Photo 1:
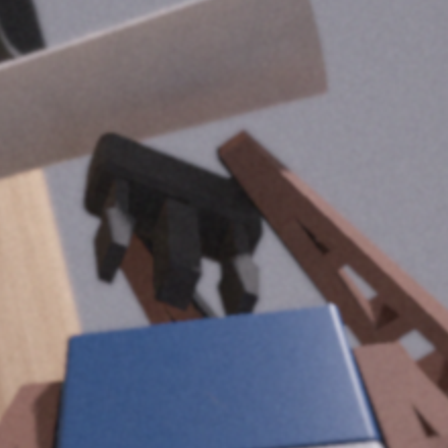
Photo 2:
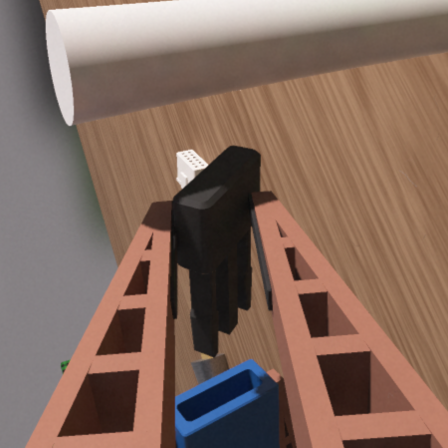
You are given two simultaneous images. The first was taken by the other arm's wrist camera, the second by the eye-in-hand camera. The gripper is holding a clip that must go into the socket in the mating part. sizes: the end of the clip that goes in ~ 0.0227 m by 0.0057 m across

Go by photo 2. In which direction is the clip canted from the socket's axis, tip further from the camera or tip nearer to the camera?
Further
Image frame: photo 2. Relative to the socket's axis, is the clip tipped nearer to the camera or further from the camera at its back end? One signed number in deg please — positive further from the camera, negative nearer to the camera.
-3
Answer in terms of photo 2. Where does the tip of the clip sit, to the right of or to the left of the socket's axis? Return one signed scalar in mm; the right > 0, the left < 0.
2
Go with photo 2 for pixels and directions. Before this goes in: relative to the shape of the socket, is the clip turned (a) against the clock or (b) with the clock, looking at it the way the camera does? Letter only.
a
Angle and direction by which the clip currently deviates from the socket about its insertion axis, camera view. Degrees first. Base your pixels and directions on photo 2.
29° counterclockwise
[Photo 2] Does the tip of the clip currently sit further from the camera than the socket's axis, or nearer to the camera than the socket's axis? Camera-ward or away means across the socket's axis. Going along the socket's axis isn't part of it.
Further
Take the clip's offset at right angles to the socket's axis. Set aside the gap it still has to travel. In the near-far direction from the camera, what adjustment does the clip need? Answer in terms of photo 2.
Move it nearer the camera.
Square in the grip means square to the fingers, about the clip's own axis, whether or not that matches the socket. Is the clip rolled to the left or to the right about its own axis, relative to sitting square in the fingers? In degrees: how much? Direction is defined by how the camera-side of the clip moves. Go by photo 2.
31° left
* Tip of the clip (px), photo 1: [178, 288]
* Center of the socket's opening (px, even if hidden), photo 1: [205, 368]
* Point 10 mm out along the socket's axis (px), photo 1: [201, 327]
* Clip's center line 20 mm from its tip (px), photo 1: [174, 234]
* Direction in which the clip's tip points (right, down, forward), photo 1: [-0.02, 0.47, -0.88]
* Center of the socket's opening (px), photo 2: [220, 394]
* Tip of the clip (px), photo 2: [223, 327]
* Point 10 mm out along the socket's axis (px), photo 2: [218, 366]
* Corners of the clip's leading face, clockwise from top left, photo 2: [231, 299], [251, 305], [214, 358], [193, 349]
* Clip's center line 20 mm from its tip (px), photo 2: [221, 262]
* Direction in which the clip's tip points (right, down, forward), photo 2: [0.06, 0.85, 0.52]
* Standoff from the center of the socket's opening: 22 mm
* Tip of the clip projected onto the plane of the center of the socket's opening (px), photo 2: [227, 390]
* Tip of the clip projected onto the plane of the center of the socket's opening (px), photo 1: [185, 372]
